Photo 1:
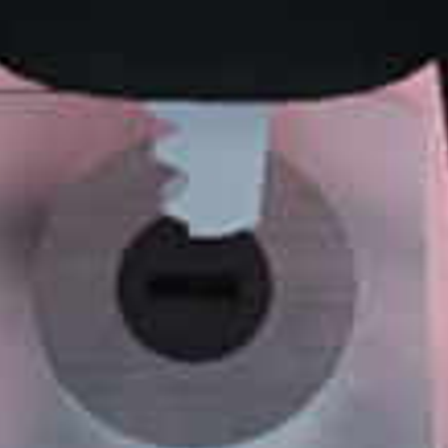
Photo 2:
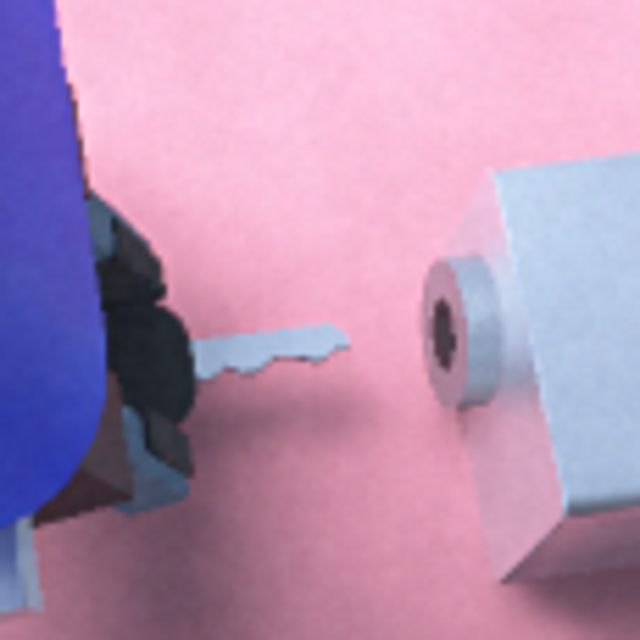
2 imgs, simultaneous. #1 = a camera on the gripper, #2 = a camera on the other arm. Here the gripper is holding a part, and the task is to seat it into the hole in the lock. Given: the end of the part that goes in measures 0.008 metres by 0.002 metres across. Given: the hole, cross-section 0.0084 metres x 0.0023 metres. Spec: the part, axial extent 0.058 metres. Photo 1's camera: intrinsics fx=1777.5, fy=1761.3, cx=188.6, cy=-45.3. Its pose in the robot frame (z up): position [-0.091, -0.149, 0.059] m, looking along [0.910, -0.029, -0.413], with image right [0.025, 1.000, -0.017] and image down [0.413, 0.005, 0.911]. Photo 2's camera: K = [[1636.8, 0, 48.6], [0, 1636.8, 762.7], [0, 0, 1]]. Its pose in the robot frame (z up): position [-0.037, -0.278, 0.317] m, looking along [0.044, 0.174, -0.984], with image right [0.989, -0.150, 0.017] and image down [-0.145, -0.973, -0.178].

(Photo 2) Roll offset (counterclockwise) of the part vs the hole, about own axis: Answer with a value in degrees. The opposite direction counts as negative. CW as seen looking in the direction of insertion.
0

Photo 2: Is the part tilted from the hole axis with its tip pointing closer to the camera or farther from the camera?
Closer

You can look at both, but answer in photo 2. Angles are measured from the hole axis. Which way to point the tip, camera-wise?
Away from the camera.

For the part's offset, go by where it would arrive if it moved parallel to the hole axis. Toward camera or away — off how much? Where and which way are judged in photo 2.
1 mm away from the camera.

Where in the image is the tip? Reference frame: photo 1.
(206, 223)

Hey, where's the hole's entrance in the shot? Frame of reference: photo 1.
(194, 285)

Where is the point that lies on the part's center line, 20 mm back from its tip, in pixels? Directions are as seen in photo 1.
(207, 136)

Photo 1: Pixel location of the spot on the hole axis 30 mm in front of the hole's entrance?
(185, 186)

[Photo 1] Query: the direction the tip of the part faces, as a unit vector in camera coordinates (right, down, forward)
[0.00, 0.44, 0.90]

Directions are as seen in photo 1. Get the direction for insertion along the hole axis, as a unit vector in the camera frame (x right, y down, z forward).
[0.02, 0.41, 0.91]

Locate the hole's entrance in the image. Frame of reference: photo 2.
(443, 335)

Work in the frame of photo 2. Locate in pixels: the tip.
(347, 342)

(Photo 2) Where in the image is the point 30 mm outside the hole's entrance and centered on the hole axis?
(291, 355)

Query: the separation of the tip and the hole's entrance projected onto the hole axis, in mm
19

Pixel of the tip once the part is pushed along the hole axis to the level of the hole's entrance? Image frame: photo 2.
(441, 329)

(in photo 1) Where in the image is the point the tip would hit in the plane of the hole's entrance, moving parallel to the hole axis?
(209, 280)
